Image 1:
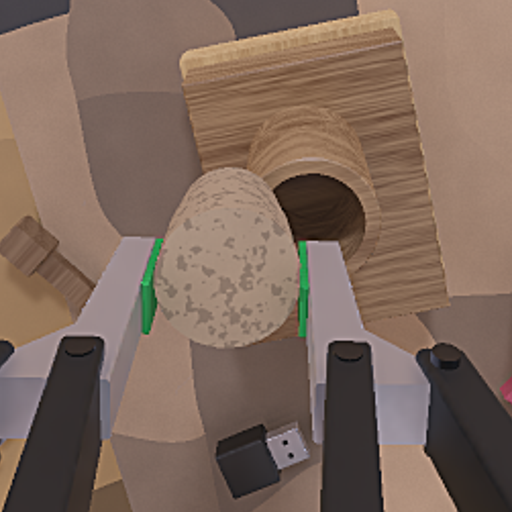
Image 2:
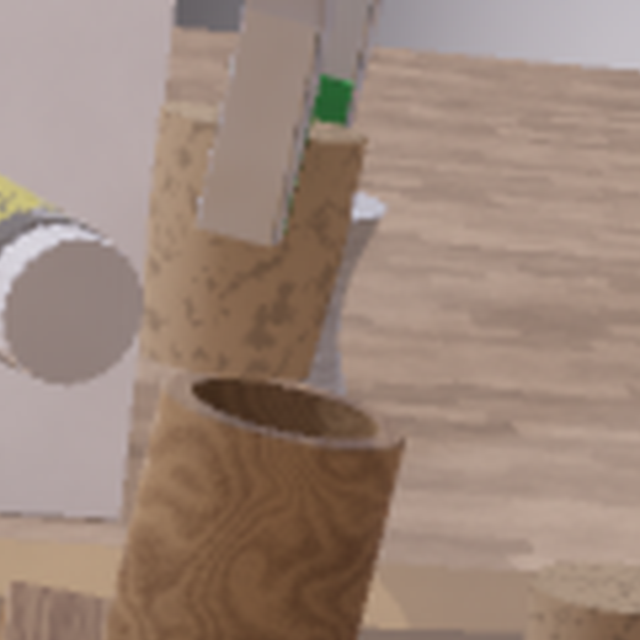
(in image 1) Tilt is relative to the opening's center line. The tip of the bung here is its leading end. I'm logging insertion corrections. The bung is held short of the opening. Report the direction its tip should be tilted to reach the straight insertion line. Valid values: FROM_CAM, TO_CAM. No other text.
TO_CAM
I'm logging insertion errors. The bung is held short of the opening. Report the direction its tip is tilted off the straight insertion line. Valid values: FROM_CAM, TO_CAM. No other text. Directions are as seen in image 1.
FROM_CAM
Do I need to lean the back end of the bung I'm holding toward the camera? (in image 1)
No.
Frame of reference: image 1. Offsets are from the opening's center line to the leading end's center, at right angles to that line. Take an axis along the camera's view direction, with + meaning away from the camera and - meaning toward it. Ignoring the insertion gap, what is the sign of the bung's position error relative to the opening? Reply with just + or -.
-
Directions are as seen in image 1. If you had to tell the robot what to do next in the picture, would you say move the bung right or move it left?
I'd say move it right.
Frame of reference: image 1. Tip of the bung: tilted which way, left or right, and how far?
3° to the left
